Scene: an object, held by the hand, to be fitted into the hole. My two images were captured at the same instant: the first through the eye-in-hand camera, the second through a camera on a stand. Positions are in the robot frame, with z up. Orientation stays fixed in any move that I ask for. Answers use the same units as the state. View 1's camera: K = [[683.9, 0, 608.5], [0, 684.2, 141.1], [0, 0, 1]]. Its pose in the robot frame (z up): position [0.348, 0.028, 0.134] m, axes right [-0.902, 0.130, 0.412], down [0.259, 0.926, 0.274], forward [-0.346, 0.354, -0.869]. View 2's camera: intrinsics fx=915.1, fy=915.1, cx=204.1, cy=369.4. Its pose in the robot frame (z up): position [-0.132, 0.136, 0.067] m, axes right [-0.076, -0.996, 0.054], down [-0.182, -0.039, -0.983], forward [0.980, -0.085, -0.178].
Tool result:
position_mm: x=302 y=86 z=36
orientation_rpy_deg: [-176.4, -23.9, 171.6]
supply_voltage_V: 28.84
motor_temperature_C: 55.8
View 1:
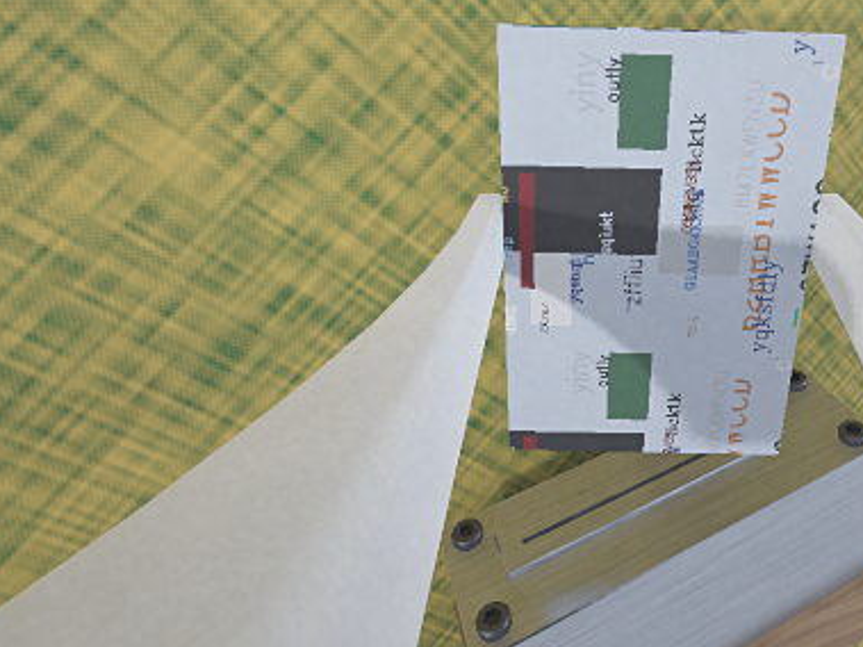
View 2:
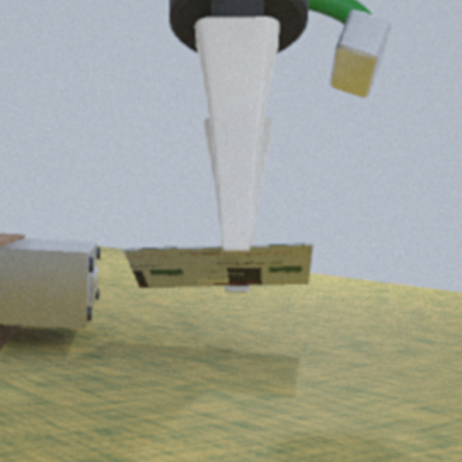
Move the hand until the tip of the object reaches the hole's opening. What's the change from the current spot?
x=-1 y=17 z=-8

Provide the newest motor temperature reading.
55.8 C
